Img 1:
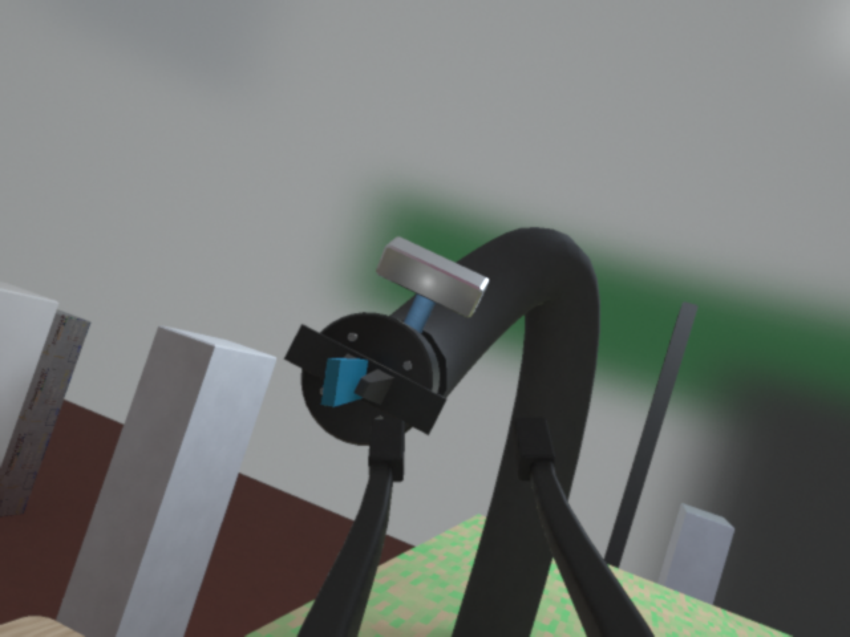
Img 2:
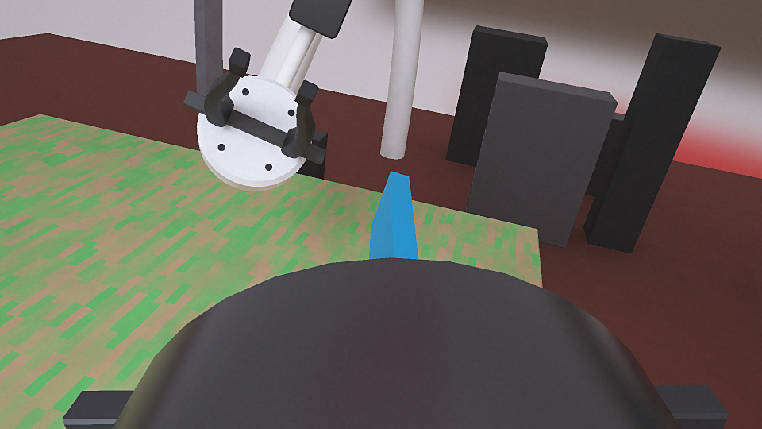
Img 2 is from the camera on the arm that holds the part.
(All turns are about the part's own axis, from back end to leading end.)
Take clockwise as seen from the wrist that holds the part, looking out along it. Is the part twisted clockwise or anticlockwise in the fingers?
clockwise
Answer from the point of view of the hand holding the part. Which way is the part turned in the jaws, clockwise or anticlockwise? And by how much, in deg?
19° clockwise
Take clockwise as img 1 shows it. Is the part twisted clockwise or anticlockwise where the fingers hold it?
anticlockwise
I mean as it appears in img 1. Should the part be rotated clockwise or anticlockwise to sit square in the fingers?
clockwise
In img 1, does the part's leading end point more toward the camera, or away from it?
toward
